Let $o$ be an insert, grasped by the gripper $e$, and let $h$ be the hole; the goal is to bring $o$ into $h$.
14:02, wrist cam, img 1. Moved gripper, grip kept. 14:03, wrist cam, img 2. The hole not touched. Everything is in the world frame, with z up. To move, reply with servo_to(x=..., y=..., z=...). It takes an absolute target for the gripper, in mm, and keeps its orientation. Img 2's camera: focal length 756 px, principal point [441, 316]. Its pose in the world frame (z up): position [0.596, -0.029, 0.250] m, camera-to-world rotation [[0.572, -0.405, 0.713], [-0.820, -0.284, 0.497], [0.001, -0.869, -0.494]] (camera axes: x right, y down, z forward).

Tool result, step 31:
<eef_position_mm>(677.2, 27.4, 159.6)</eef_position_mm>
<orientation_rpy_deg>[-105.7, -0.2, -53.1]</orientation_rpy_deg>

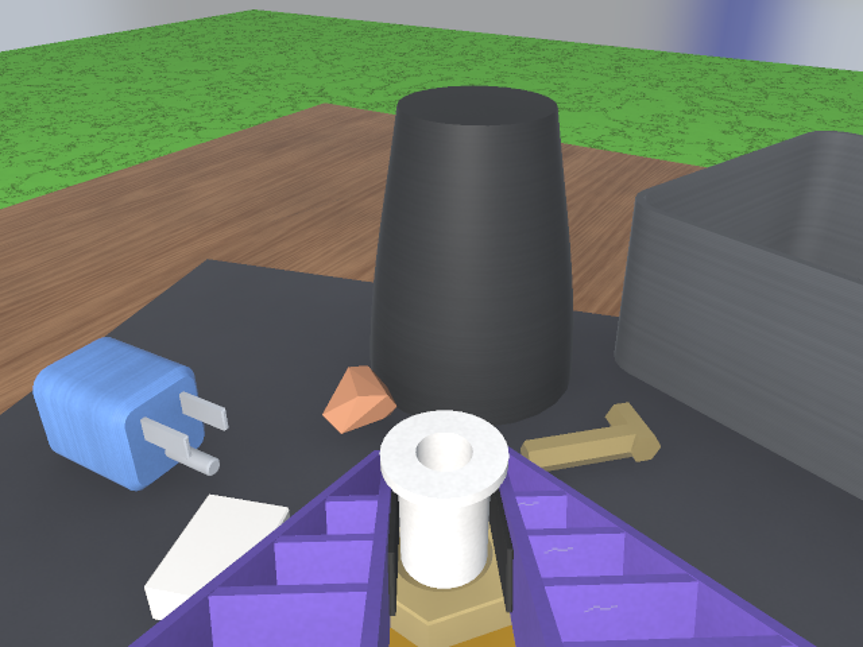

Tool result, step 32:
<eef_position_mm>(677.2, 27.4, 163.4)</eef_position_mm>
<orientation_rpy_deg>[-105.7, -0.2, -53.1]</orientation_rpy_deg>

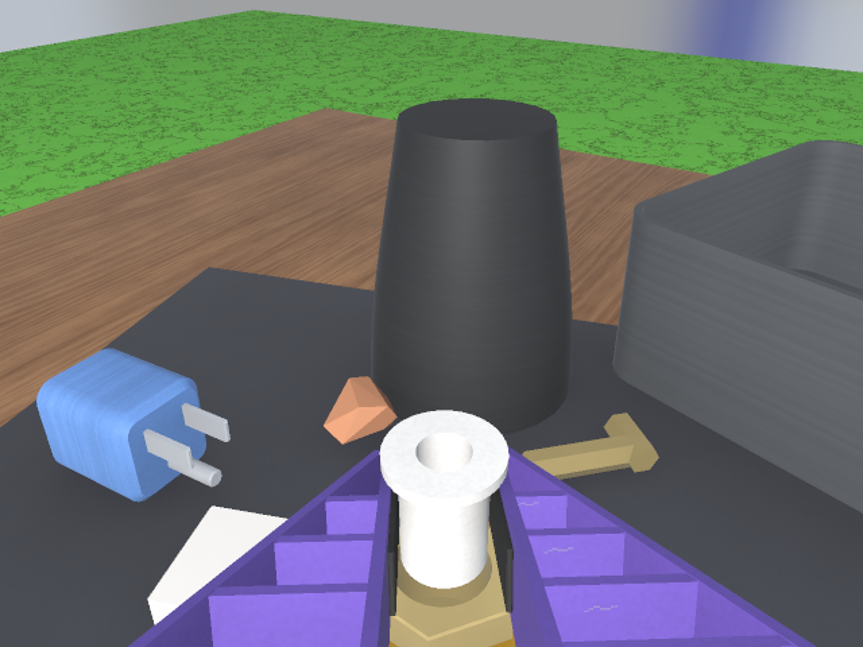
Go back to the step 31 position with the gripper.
servo_to(x=677.2, y=27.4, z=159.6)
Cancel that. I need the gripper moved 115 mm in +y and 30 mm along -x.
servo_to(x=647.2, y=142.4, z=163.4)
